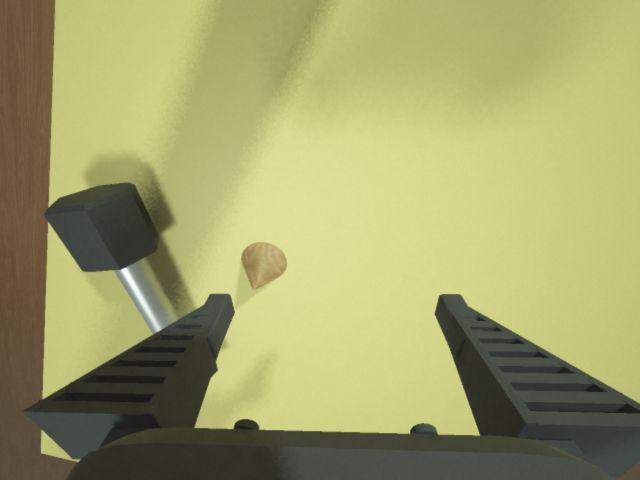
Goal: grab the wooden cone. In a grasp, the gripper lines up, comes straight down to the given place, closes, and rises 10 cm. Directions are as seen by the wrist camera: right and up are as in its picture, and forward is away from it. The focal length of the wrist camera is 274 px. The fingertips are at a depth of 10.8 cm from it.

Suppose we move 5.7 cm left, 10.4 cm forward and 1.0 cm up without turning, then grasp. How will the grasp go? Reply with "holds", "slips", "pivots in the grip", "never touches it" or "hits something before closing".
never touches it

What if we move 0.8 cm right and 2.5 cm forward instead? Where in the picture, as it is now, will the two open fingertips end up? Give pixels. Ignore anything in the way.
[265, 291] and [430, 292]

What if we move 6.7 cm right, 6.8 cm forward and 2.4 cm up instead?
[368, 242] and [495, 241]
